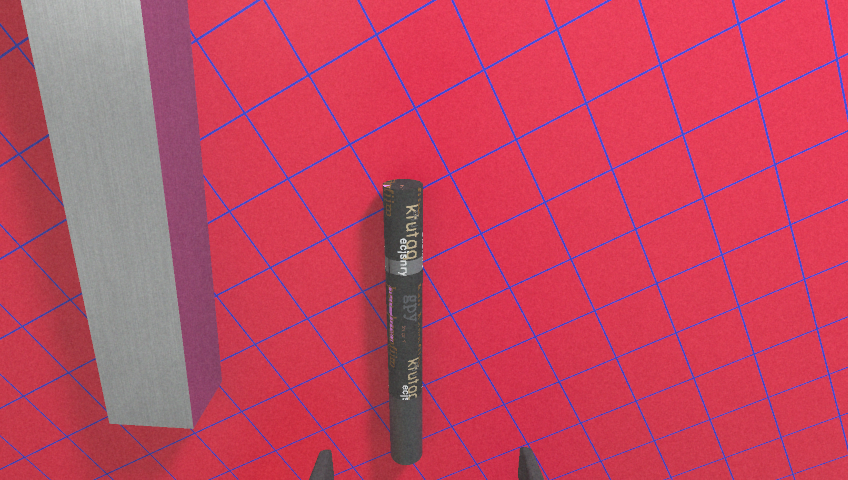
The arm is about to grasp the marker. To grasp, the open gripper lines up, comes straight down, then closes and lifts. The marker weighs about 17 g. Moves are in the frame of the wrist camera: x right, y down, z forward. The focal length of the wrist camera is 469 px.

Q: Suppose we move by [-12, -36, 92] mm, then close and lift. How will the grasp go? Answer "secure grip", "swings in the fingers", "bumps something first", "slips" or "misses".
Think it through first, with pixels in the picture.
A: Open fingertips: [346, 281] and [448, 280]
Their height above the table: 5 mm
Way in: clear.
The fingers overlap it by 12 mm from their tips.
Width at the pads: 15 mm
Once gripped, the pads press on it head-on.
Weight: about 17 g
Center of mass: [404, 335], 26 mm horizontally from the middle of where it's gripped
The pads can hold that.
Answer: secure grip
